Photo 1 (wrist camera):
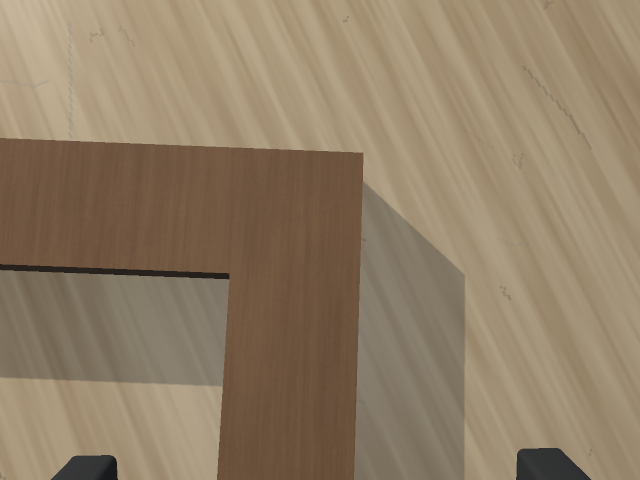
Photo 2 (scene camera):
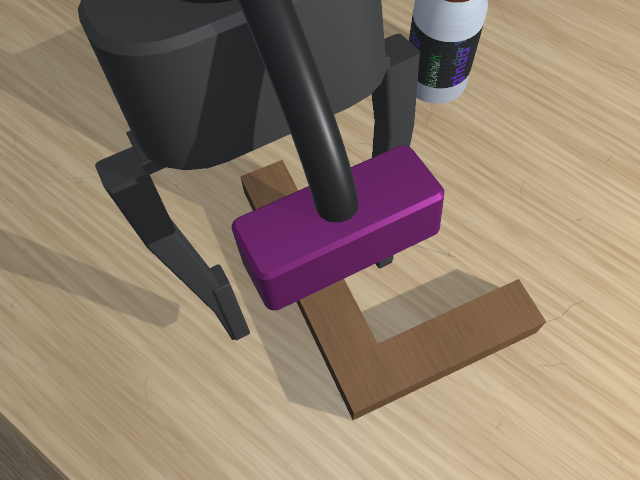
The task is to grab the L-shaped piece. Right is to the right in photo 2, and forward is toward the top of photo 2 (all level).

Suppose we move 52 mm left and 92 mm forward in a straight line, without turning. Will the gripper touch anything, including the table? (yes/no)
no
